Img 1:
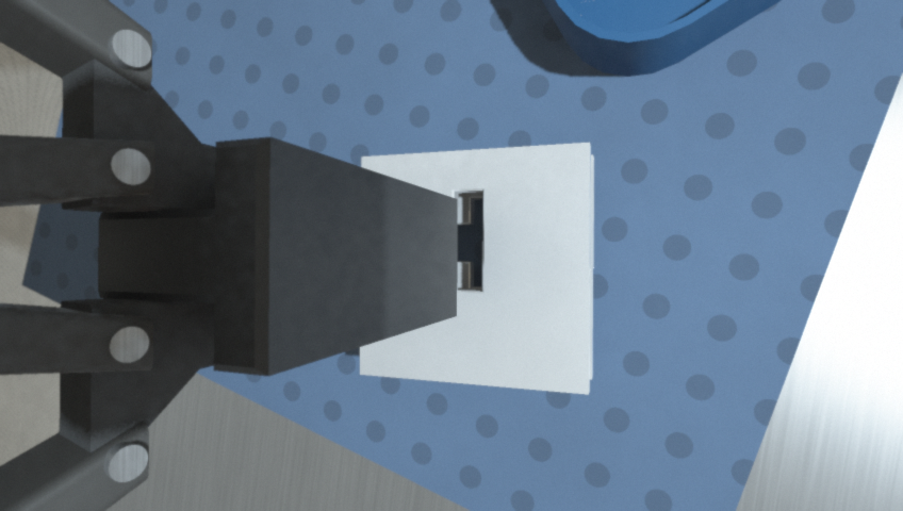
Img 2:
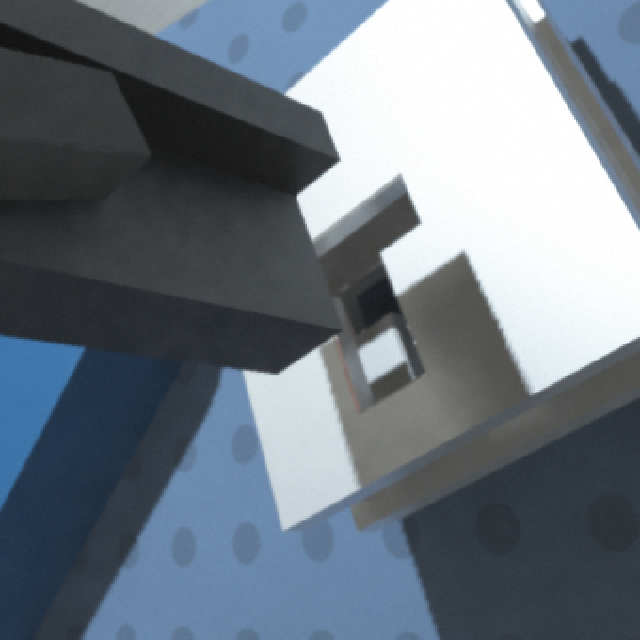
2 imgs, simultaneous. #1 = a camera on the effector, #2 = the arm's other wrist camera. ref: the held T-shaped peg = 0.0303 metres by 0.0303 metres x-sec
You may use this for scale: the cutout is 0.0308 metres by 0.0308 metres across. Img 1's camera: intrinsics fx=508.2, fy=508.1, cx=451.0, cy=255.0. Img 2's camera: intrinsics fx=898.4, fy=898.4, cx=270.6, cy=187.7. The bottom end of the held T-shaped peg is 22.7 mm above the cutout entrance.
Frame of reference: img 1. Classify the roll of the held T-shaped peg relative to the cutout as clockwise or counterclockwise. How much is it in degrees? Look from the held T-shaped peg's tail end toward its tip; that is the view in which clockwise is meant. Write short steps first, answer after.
Across its tip, its midline runs from (405, 308) to (406, 205)
Matched to the cutout, that would run from (405, 308) to (406, 205)
So it's rolled about 0°
So: 0°
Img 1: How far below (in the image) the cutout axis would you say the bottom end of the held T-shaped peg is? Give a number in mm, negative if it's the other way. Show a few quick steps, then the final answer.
Tip at (405, 257), cutout at (435, 241)
Gap along the axis ≈ 22.7 mm
Pushed straight in, it lands at (434, 257)
Its miss has a component of 16.4 px down in the image
Scale that way ≈ 3.19 px/mm
Offset = 16.4 / 3.19 = 5.1 mm
So: +5.1
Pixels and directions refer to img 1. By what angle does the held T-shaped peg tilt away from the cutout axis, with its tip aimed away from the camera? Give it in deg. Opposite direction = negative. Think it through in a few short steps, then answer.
If it were straight, the held T-shaped peg would be seen about 23° from end-on
It's seen about 25° from end-on
Its tail end leans 25 - 23 = 2° farther from the camera, so its tip points closer to the camera
So: -2
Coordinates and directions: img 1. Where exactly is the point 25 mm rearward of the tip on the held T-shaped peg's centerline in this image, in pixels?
(358, 257)
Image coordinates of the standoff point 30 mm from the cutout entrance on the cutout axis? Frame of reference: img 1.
(394, 237)
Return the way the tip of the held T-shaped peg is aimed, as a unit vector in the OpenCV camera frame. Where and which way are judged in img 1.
[0.34, 0.01, 0.94]
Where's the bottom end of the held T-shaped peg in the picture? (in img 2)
(284, 258)
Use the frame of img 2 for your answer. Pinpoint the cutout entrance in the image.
(359, 304)
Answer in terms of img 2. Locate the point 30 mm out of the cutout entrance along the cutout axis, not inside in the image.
(223, 266)
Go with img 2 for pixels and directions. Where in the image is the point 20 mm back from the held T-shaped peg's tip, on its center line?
(176, 229)
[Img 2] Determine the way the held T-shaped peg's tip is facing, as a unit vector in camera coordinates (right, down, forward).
[0.69, 0.24, 0.68]
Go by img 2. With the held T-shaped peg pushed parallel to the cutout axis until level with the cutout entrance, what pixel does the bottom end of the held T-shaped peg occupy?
(383, 288)
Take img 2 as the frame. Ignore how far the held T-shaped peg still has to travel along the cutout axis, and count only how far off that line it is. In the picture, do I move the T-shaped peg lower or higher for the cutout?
Move it lower in the picture.
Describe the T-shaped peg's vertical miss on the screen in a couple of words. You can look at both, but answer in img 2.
Too far up
